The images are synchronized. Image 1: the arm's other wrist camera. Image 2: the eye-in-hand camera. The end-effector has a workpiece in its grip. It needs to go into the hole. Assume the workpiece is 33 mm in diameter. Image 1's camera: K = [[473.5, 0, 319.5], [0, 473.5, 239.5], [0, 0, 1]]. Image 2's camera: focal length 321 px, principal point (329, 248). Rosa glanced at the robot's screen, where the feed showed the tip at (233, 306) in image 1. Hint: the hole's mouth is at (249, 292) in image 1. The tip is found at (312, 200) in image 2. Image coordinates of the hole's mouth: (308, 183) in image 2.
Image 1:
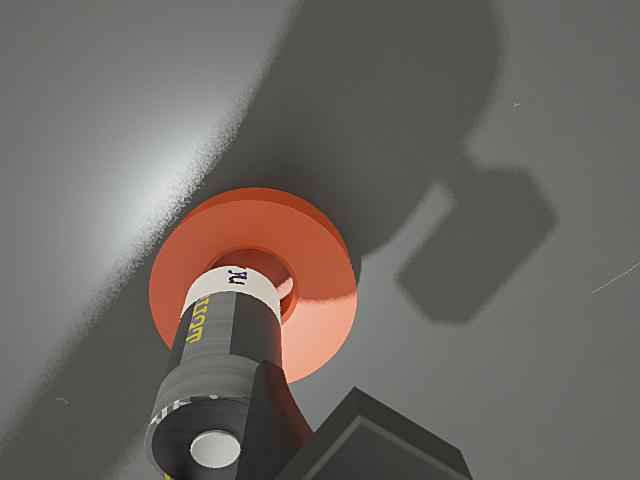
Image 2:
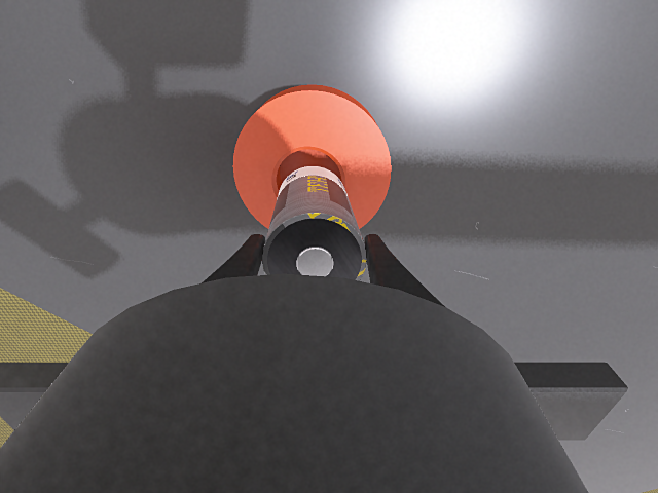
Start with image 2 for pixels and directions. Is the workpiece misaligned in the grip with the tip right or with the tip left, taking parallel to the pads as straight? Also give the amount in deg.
Left, 3 degrees
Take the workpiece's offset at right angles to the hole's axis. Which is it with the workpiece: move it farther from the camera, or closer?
Move it closer to the camera, 3.2 mm.
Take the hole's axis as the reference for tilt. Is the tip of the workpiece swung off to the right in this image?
No.
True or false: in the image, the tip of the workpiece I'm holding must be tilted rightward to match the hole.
True
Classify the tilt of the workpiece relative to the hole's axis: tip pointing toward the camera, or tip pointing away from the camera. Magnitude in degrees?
Away, 7 degrees
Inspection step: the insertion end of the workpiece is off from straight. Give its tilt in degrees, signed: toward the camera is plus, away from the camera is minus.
-7°
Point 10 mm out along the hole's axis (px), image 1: (246, 303)
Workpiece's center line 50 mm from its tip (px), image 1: (220, 412)
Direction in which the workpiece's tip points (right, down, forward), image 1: [-0.10, -0.42, 0.90]
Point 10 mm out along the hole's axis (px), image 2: (307, 191)
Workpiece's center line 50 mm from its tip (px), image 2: (314, 246)
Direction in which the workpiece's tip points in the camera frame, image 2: [-0.06, -0.45, 0.89]
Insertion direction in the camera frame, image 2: [0.00, -0.55, 0.84]
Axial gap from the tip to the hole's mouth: 12.3 mm
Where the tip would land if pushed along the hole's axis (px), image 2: (313, 190)
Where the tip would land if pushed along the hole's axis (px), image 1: (237, 291)
